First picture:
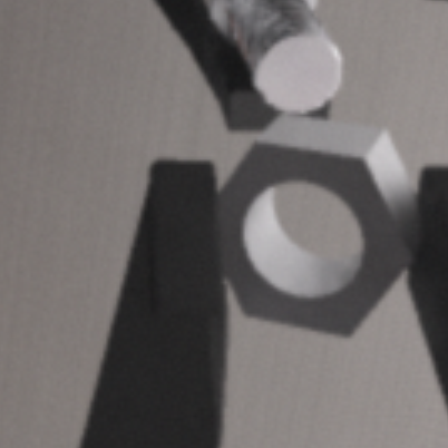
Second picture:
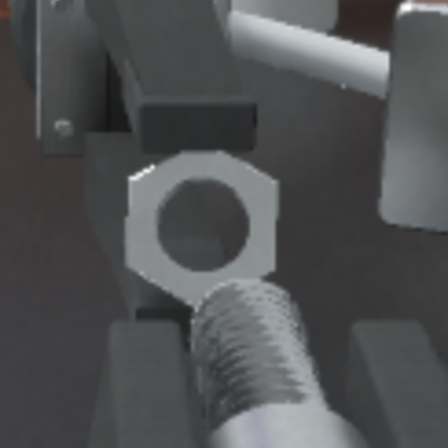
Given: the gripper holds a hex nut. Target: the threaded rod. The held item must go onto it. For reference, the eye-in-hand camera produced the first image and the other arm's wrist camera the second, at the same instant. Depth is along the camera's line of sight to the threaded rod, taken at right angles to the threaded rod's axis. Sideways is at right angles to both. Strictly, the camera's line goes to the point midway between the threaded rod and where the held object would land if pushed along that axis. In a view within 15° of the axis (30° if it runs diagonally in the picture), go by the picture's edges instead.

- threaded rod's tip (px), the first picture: [299, 73]
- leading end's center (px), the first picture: [326, 205]
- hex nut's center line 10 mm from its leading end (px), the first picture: [309, 230]
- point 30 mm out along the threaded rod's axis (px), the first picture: [338, 149]
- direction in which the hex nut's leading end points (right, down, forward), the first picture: [0.37, -0.23, 0.90]
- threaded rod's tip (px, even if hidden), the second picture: [244, 326]
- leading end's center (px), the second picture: [202, 224]
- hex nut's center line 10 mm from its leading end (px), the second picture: [203, 226]
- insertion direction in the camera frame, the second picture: [0.00, 0.38, -0.92]
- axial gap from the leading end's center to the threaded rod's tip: 44.2 mm
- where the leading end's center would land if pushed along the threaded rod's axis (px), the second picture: [230, 355]
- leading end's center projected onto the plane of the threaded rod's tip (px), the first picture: [272, 84]
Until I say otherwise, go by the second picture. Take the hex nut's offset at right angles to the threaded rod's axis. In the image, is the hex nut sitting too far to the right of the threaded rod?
No
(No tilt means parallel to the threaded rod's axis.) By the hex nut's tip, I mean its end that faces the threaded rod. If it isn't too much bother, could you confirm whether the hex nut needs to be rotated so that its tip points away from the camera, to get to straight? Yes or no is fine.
Yes
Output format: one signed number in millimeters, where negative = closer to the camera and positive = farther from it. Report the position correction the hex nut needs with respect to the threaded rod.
-4.2
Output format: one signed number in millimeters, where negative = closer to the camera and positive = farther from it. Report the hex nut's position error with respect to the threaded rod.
4.2
